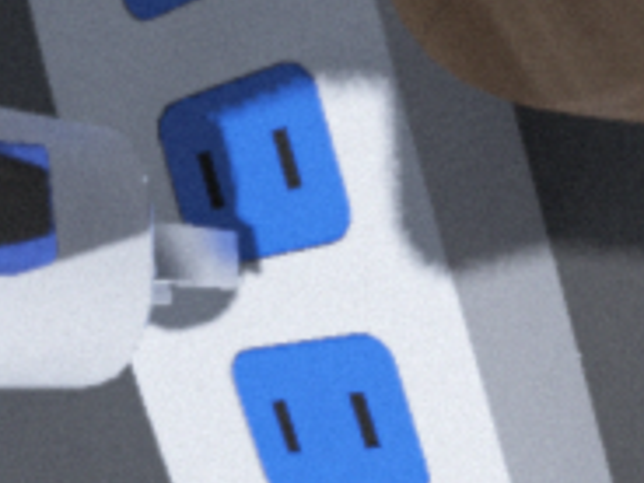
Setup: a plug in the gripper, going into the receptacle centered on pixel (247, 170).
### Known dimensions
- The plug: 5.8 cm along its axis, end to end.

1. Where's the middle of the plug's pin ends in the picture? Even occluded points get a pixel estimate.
(200, 270)
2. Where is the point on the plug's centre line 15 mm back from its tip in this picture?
(97, 260)
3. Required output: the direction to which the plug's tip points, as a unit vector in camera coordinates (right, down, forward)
[0.57, 0.08, 0.82]
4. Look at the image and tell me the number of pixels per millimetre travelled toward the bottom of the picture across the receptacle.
8.4
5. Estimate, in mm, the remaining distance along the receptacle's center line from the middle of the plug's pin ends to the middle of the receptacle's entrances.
5.9 mm
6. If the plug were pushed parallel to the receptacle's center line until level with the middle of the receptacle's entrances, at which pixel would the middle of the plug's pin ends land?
(233, 257)
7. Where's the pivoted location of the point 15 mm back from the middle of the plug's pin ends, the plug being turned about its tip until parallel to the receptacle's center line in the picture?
(109, 306)
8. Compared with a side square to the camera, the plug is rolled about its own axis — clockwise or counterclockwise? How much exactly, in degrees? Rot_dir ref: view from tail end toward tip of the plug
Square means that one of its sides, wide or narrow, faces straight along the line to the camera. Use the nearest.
counterclockwise, 13 degrees
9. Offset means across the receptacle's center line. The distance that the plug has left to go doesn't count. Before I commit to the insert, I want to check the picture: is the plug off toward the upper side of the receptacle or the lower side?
It's off toward the lower side in the picture.
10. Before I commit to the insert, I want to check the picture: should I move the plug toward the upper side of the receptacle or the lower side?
Move it toward the upper side in the picture.
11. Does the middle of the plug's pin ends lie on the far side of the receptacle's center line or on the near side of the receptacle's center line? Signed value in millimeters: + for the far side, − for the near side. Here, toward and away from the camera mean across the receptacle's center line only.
7.0
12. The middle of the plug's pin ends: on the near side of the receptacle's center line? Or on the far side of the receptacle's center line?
far side
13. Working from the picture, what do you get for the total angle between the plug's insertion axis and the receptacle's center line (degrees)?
20 degrees
